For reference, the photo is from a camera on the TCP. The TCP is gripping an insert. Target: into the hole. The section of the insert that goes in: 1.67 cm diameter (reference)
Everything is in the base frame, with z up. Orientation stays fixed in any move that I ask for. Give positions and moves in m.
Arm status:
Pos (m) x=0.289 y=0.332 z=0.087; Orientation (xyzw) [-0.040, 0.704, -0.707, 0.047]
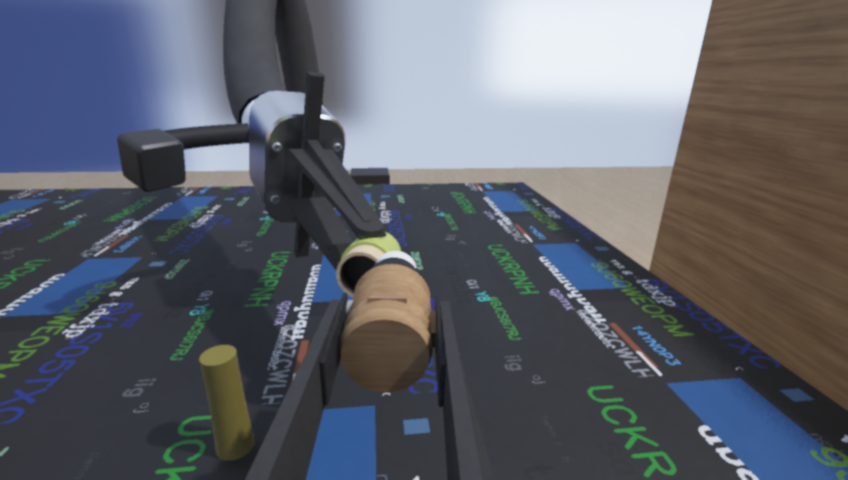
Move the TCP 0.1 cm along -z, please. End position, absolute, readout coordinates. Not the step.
x=0.289 y=0.332 z=0.086
